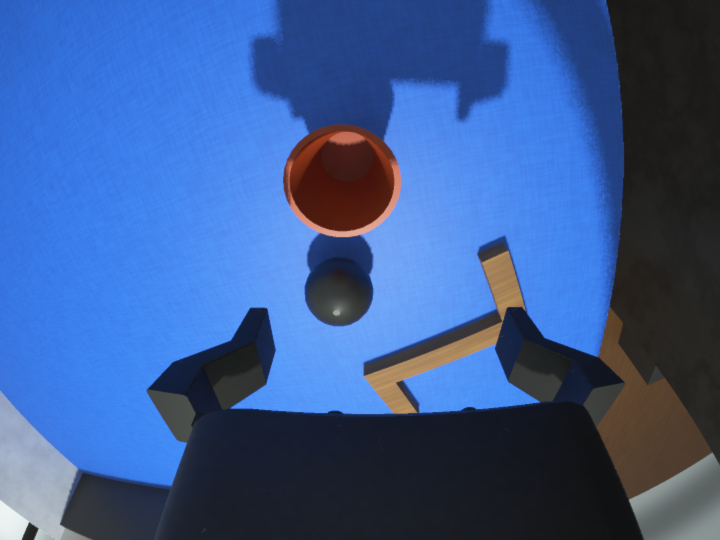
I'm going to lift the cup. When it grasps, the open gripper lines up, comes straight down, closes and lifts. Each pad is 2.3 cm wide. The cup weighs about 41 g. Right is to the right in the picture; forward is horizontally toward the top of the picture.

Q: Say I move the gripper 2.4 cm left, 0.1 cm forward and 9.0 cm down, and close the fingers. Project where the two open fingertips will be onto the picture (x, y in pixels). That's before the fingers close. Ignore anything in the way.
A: (267, 236) and (417, 236)

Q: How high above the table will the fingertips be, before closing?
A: 5.3 cm

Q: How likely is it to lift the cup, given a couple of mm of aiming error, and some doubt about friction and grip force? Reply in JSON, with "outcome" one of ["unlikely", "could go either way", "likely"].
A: {"outcome": "unlikely"}
